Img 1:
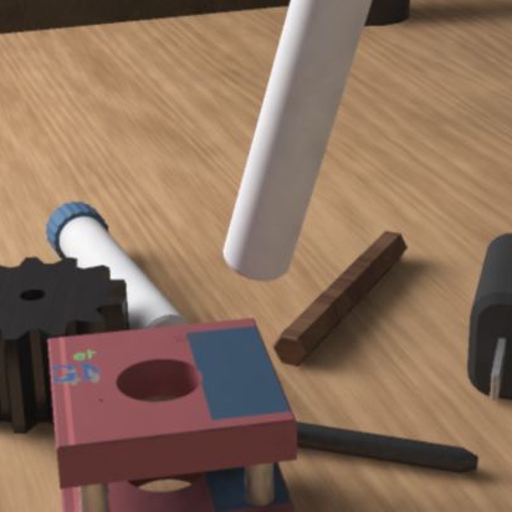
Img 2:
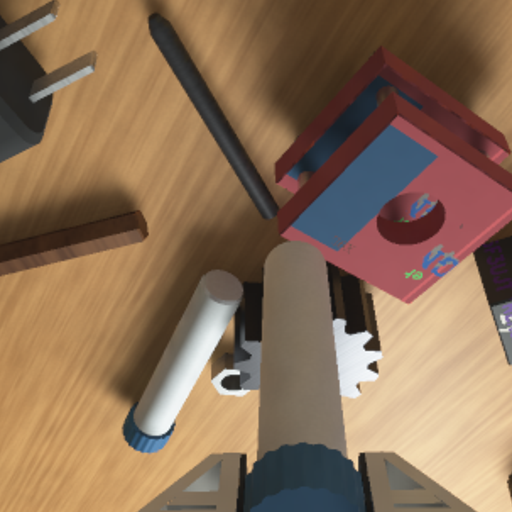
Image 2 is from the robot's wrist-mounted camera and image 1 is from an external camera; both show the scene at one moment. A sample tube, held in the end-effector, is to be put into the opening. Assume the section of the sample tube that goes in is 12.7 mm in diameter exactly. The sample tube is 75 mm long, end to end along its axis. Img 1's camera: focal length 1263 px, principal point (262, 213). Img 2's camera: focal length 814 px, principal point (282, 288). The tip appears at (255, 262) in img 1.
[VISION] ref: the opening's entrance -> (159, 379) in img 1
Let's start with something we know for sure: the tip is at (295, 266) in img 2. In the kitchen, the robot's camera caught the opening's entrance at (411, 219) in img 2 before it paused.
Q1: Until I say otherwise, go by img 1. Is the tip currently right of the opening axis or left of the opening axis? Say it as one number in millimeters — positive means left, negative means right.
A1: -18
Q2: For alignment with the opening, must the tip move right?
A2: no
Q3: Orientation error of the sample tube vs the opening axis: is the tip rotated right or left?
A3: left
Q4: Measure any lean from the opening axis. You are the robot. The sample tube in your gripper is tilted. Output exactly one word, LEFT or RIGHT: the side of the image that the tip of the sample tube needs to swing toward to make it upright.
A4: RIGHT
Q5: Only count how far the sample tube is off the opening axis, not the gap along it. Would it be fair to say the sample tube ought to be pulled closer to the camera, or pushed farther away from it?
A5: pulled
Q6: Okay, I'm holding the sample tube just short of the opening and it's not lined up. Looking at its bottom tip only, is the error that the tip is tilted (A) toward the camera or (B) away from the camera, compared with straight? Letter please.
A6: B
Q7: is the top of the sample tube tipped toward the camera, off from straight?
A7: yes
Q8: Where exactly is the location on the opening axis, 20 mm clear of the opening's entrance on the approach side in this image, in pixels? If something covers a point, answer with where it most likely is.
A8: (153, 276)
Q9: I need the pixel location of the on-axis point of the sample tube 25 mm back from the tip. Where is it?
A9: (288, 148)
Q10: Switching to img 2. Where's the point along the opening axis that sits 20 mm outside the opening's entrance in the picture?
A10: (426, 284)
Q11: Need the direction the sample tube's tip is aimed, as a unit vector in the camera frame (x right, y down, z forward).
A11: [0.00, -0.47, 0.88]
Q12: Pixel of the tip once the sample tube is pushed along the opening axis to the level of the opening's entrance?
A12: (291, 223)
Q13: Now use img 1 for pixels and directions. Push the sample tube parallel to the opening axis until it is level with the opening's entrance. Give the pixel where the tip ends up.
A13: (256, 327)
